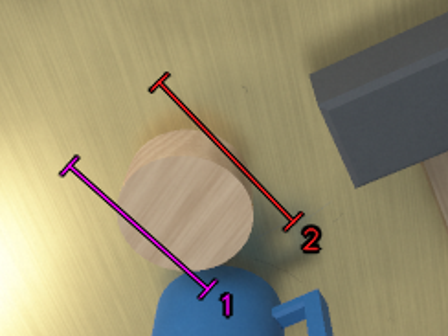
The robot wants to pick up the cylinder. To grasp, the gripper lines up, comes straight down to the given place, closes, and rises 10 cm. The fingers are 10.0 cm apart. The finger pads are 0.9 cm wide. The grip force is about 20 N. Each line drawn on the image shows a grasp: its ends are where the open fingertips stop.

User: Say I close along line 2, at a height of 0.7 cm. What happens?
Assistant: It slips out as the fingers close.
